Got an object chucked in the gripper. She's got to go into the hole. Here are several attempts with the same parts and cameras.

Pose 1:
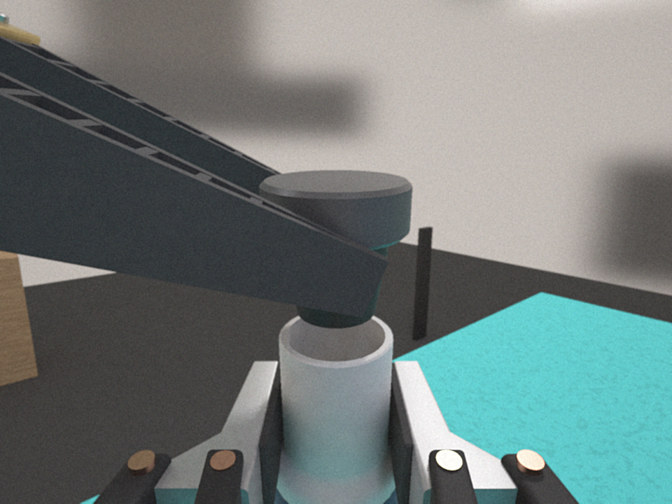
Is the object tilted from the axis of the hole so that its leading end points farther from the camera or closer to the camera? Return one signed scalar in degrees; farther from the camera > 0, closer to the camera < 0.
0

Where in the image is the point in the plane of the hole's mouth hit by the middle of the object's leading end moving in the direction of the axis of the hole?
x=335, y=333

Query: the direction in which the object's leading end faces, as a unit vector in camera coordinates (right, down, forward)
[0.00, 0.95, 0.32]

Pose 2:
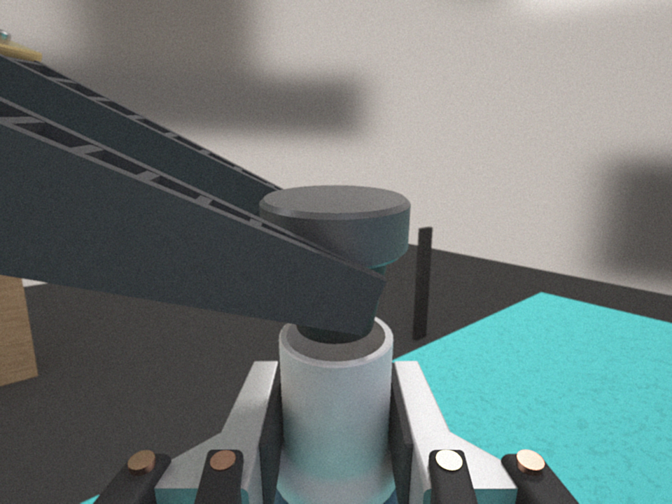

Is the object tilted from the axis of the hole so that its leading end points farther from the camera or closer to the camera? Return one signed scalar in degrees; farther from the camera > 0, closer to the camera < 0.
0

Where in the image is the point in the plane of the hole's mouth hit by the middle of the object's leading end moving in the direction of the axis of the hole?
x=334, y=333

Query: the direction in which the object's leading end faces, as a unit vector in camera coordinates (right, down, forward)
[0.00, 0.95, 0.32]

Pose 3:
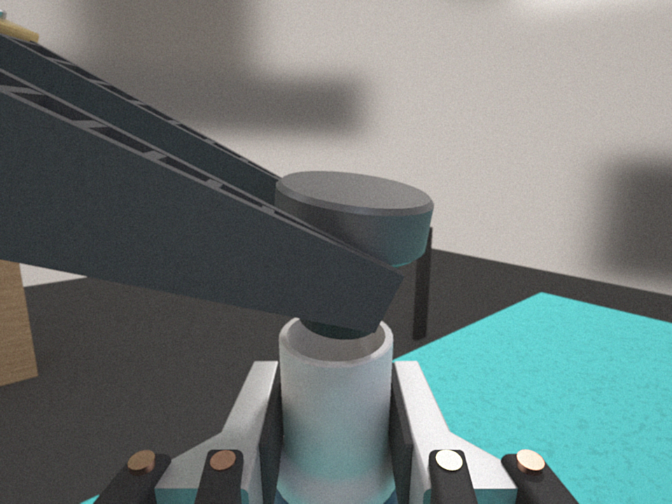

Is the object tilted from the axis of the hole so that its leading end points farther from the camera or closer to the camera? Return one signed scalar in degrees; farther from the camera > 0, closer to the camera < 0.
3

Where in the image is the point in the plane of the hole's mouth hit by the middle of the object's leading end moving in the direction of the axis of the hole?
x=337, y=338

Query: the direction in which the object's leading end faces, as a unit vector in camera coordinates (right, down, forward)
[-0.12, 0.92, 0.37]

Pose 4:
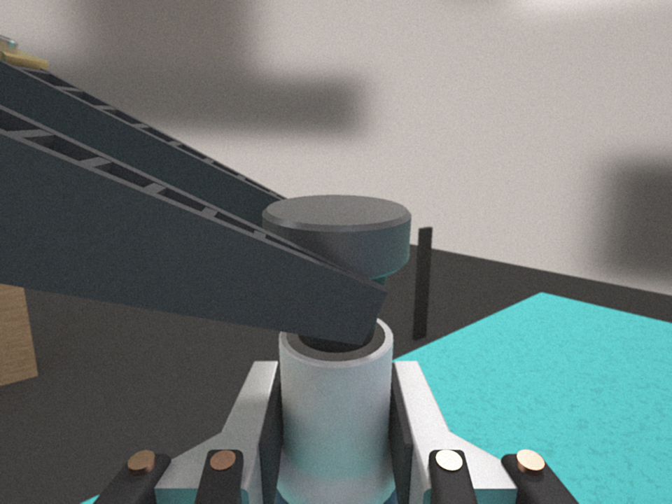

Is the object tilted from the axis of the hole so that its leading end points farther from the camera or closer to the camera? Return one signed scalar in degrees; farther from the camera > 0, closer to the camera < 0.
0

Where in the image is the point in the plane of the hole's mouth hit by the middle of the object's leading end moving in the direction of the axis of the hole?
x=335, y=333

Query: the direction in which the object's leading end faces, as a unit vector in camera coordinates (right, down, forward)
[-0.01, 0.95, 0.32]

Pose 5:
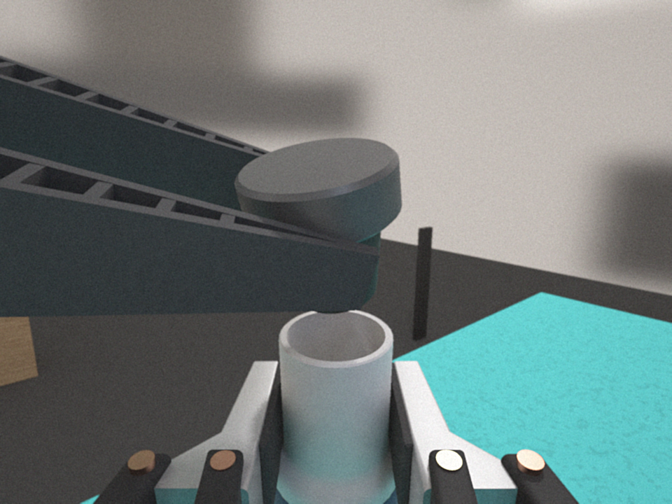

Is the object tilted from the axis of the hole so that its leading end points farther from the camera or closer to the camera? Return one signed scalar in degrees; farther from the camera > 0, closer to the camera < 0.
12

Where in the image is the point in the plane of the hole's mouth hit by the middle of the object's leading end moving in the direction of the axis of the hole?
x=337, y=332

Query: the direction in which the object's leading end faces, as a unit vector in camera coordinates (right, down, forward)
[0.14, 0.85, 0.51]
